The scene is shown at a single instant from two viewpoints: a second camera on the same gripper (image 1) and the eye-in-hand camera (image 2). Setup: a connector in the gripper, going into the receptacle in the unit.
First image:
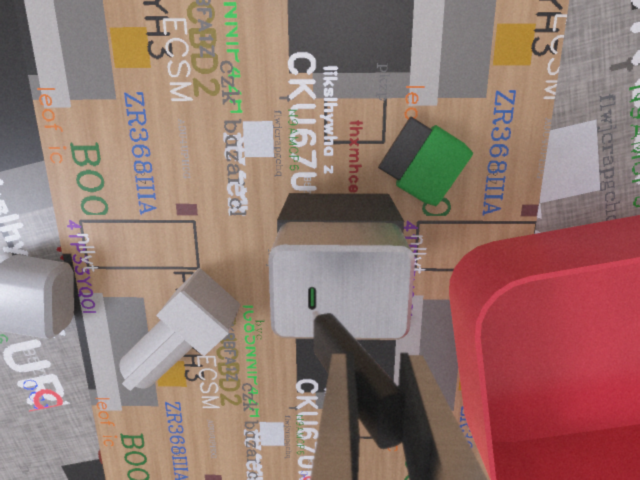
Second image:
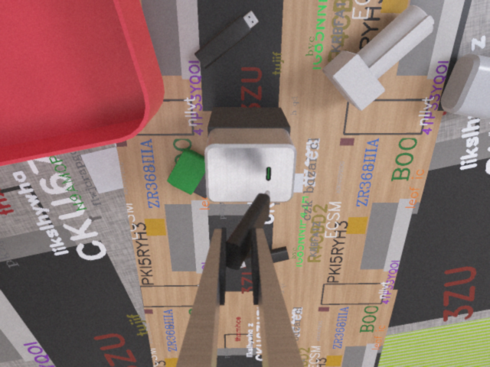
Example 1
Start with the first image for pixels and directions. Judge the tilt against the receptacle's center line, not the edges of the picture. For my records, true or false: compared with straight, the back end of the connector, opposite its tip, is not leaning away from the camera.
True

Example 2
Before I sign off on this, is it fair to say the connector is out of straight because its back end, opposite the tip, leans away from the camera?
No

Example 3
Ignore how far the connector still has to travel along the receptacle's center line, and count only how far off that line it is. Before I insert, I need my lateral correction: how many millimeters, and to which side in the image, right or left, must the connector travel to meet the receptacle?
1.9 mm, left

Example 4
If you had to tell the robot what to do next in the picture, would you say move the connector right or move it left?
I'd say move it left.

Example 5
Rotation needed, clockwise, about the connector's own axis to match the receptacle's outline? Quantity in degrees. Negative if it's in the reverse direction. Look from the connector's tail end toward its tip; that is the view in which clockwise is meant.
0

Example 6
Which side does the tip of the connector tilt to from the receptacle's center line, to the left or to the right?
Left

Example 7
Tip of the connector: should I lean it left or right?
Right.
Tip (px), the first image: (315, 323)
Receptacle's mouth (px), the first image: (312, 298)
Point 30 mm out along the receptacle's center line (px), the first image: (307, 344)
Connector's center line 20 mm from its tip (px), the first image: (341, 356)
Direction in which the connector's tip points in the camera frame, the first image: [-0.33, -0.25, 0.91]
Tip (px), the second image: (267, 197)
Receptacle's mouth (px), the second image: (268, 173)
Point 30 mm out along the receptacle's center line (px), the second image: (273, 200)
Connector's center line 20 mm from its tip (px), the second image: (254, 219)
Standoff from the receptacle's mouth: 22.4 mm
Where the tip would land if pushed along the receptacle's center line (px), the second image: (264, 178)
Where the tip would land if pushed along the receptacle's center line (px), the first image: (318, 291)
